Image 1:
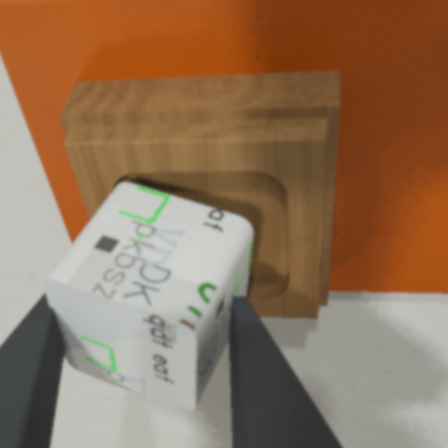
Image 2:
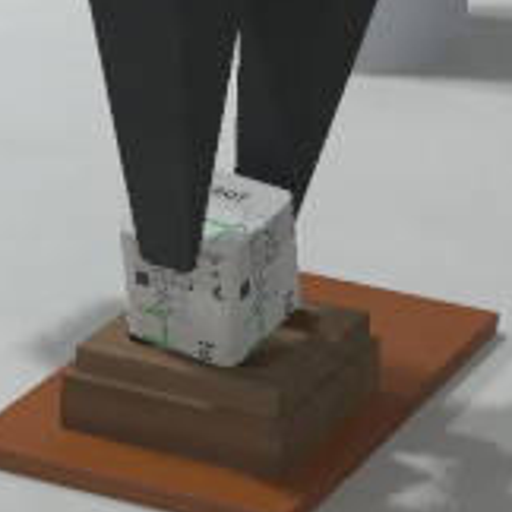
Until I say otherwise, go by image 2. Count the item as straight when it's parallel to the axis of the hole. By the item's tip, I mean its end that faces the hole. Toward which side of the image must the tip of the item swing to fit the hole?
Left
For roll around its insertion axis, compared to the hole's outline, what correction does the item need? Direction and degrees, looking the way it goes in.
Counterclockwise 9°
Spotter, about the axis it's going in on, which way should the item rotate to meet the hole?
Counterclockwise
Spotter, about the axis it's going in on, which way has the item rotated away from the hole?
Clockwise
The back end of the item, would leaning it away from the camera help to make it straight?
Yes
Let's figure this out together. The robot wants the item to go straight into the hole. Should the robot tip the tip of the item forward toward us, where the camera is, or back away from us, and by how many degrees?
Forward toward us, 13 degrees.
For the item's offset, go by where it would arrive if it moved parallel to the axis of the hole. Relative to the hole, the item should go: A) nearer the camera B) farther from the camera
B
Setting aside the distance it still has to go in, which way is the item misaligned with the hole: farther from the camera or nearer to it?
Nearer
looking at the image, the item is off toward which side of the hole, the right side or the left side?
the left side
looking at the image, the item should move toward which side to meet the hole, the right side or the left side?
the right side
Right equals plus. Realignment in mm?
2.2 mm
